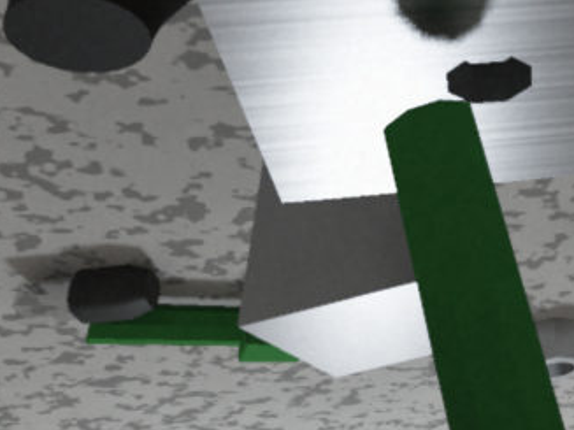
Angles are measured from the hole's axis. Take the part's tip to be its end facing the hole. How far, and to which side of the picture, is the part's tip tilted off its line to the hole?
13.3° to the left

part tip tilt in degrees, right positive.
-13.3

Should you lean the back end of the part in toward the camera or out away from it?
toward

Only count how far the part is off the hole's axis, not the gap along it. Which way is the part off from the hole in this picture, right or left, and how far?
Left, 7 mm

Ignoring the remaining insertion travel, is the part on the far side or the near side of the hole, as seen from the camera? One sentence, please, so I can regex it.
It is on the near side.

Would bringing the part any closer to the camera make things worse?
Yes
